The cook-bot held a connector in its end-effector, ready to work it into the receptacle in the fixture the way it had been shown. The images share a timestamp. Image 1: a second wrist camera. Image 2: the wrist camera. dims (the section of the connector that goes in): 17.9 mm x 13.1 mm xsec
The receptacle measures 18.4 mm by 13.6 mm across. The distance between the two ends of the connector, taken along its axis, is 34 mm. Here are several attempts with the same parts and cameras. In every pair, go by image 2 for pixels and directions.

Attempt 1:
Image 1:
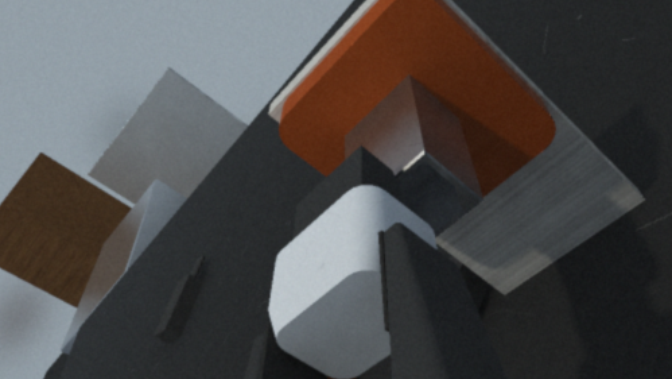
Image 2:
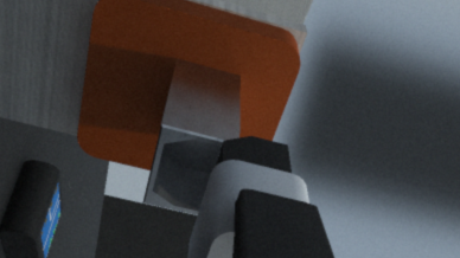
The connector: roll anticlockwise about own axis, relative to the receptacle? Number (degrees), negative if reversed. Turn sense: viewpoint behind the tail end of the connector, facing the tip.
0

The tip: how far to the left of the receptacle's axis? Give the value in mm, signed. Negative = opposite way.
-12

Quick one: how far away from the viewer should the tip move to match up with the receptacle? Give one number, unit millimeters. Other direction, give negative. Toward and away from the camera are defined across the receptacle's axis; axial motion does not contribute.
2

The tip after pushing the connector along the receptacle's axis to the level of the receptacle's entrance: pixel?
[245, 170]

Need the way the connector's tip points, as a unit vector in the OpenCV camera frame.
[0.00, -0.59, 0.81]

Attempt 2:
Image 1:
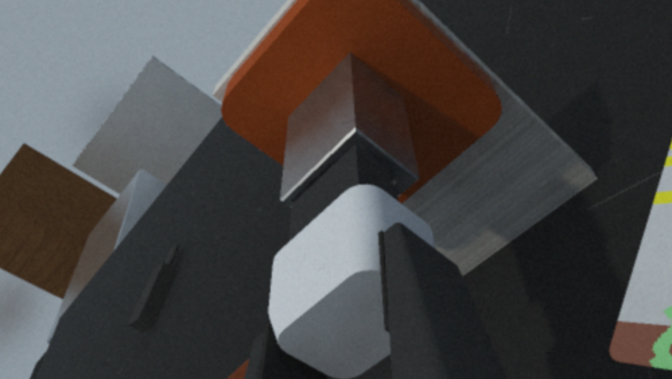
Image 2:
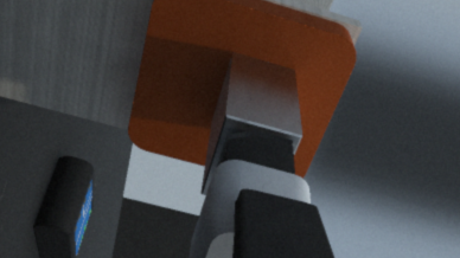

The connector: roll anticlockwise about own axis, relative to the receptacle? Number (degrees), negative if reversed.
0

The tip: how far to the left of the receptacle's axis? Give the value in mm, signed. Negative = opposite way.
0

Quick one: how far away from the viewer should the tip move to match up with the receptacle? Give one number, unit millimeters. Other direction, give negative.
0

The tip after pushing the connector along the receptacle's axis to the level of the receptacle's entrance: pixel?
[250, 167]

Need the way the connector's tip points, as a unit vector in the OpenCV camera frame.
[0.03, -0.60, 0.80]

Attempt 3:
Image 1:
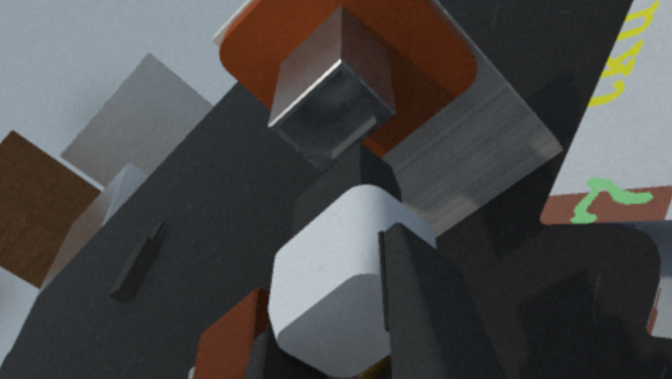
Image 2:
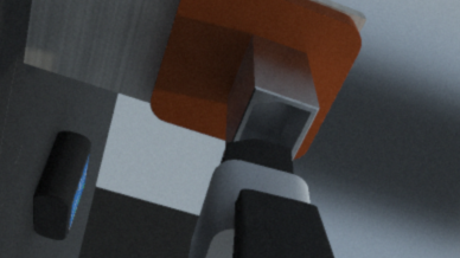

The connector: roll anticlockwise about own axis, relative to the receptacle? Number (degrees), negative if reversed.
4

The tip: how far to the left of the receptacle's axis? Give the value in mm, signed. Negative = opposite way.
6

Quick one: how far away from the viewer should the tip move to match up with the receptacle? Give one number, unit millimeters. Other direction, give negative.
2

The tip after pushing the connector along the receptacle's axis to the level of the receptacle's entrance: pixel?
[247, 127]

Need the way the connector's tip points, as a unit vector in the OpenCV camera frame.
[0.02, -0.57, 0.82]

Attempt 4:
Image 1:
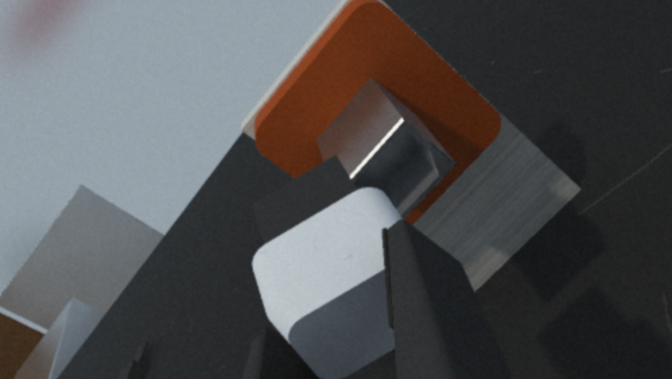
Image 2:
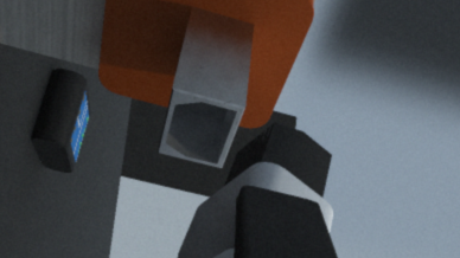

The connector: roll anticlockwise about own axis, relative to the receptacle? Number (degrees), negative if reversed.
-21

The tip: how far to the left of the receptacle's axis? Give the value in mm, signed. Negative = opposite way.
-18

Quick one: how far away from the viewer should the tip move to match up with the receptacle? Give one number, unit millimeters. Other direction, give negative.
8

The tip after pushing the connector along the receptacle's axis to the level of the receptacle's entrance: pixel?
[281, 114]

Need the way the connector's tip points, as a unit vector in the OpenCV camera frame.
[0.25, -0.71, 0.66]

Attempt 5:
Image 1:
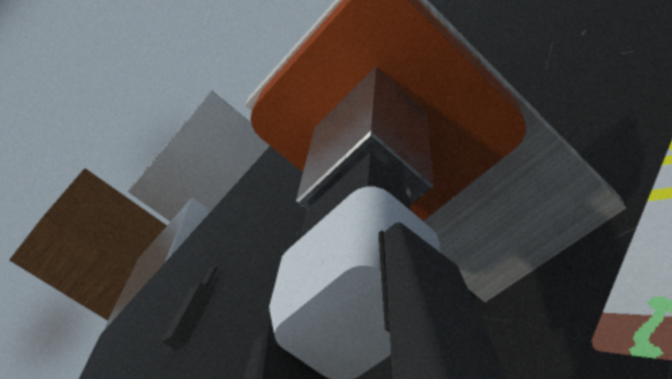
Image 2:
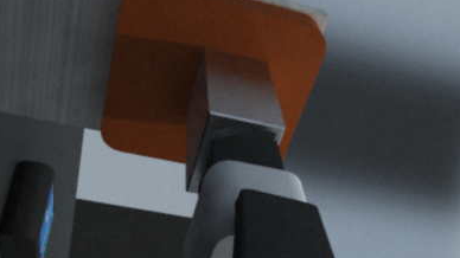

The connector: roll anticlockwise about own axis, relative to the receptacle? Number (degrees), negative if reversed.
0

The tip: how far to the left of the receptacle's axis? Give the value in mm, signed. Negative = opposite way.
0

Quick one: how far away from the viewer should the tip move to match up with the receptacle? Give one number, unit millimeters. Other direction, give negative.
0

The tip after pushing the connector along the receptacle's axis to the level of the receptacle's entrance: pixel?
[233, 161]

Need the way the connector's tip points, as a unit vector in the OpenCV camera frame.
[-0.08, -0.61, 0.79]

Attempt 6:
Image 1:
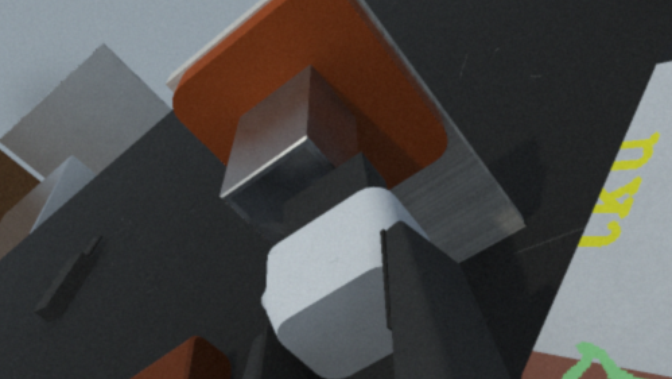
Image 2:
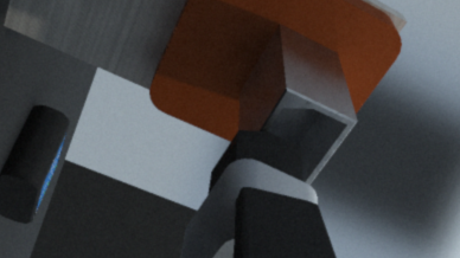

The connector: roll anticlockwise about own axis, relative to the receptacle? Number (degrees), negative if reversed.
-1

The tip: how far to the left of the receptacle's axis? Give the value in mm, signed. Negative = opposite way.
9

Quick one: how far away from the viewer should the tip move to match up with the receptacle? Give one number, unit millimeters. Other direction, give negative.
-3

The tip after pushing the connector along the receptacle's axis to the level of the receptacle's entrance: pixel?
[252, 161]

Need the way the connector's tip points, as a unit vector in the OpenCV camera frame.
[0.05, -0.66, 0.75]
